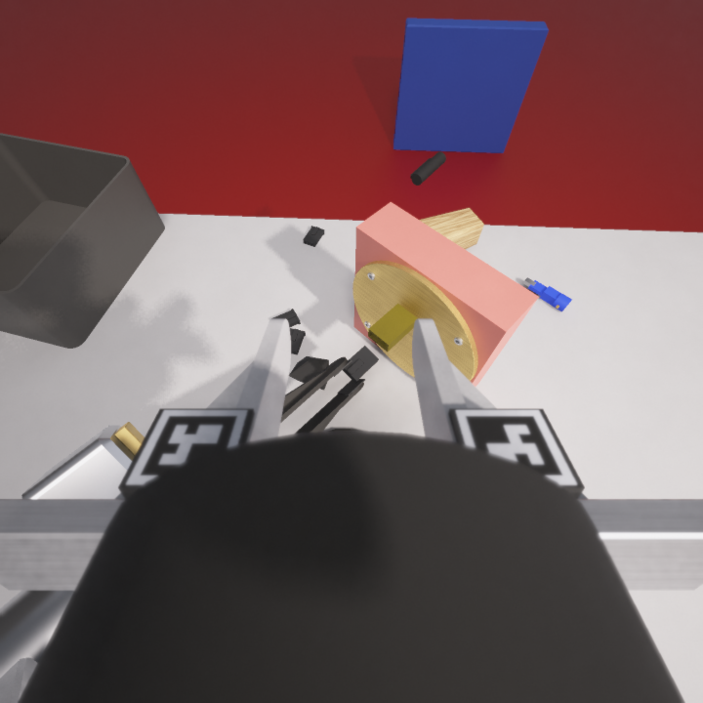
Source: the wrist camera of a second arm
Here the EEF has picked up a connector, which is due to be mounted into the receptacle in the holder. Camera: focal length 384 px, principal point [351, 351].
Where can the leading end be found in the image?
[371, 353]

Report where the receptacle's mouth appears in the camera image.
[378, 340]

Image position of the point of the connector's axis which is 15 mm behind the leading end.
[355, 368]

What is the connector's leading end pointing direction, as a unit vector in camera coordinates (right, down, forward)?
[0.70, -0.62, 0.36]

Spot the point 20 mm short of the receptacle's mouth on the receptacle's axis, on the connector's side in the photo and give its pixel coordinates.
[355, 360]

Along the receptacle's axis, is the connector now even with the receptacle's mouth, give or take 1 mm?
no

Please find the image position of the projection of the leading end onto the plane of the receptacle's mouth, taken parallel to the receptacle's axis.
[376, 348]

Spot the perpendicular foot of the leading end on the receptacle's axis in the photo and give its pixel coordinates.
[372, 345]

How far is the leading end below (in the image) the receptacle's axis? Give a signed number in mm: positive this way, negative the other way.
3.3

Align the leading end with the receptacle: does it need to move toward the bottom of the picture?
no

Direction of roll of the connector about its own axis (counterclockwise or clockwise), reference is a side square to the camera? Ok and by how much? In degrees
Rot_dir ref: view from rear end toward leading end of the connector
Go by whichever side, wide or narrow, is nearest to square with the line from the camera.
6.6° counterclockwise

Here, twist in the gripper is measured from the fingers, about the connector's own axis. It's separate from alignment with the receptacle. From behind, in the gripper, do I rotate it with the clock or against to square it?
with

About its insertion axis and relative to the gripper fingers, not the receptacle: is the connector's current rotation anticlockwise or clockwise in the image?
anticlockwise

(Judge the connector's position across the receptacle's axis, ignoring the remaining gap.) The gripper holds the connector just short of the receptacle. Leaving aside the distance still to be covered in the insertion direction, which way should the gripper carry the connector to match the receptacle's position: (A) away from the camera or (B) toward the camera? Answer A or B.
B

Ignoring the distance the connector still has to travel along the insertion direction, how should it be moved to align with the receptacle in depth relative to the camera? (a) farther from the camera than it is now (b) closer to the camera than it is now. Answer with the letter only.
b

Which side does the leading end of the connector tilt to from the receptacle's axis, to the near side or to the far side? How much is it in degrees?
0.0°

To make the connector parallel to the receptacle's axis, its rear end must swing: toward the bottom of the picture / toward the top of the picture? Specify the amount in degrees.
0.0°

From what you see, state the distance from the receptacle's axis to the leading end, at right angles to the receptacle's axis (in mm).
10.1
